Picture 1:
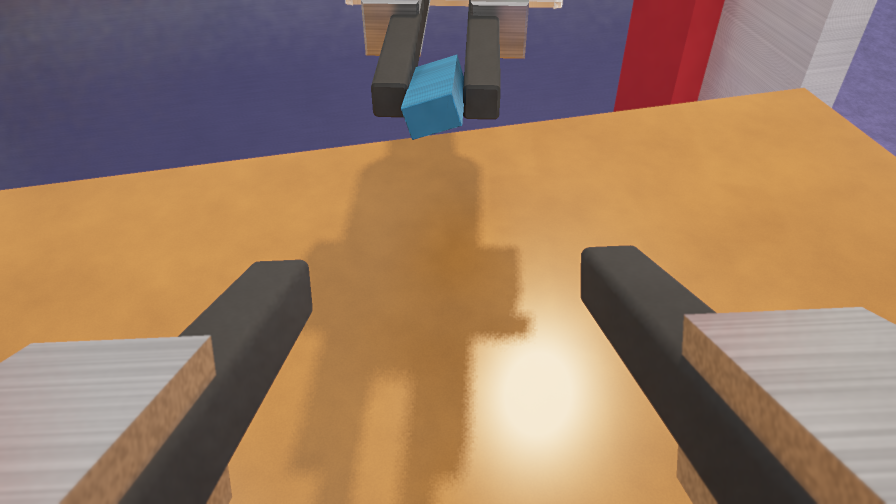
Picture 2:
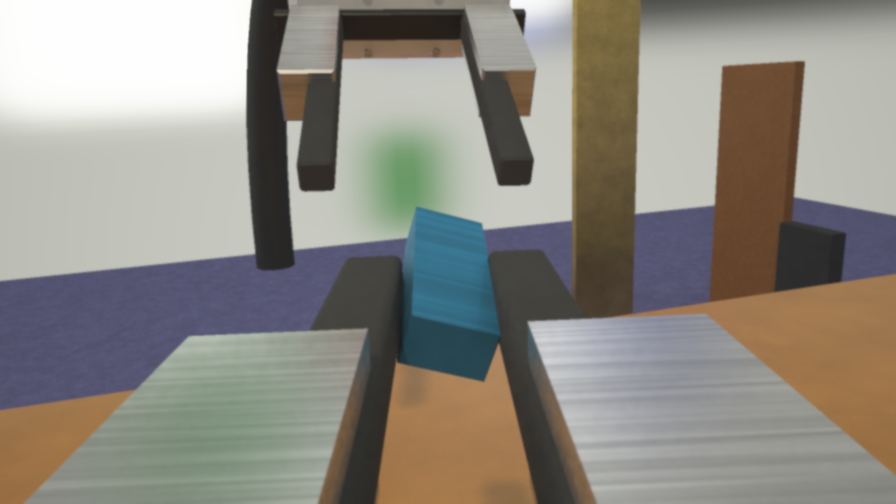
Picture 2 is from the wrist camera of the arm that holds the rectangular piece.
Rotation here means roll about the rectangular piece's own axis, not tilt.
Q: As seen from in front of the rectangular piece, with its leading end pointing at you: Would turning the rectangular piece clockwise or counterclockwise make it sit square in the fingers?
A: clockwise

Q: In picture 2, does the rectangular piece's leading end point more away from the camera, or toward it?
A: away
